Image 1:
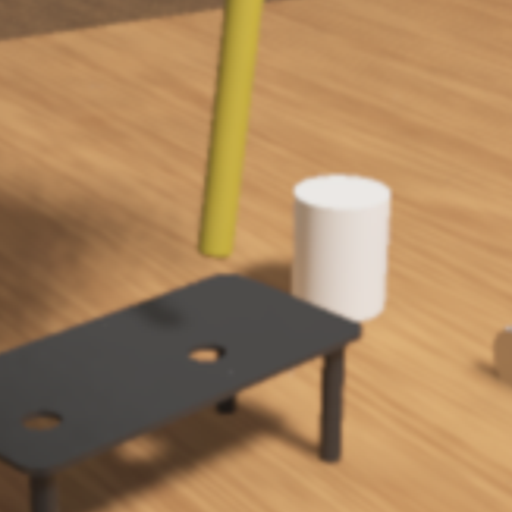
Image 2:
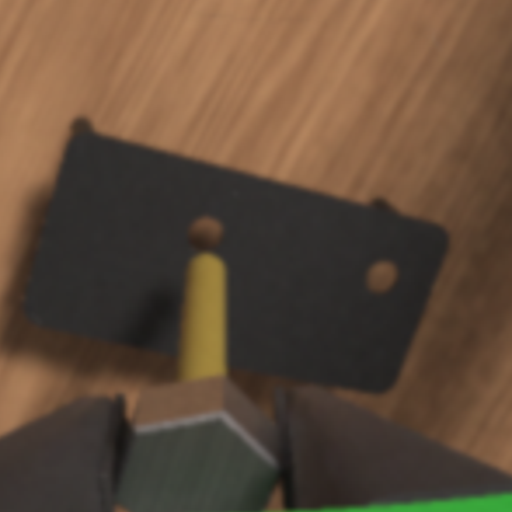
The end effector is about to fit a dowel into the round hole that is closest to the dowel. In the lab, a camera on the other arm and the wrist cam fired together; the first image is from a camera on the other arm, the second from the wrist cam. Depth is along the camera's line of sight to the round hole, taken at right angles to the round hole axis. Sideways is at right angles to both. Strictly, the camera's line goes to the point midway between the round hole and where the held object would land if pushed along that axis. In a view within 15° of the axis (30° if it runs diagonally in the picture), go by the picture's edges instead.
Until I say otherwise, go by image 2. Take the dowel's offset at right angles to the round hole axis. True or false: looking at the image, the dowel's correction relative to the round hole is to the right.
True
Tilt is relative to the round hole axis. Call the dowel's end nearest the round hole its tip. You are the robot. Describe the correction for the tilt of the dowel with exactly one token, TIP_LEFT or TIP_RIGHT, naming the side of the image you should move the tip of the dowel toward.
TIP_LEFT
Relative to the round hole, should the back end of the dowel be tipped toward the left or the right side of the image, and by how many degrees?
Toward the right side, 10 degrees
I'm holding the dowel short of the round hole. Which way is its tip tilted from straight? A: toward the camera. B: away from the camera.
B
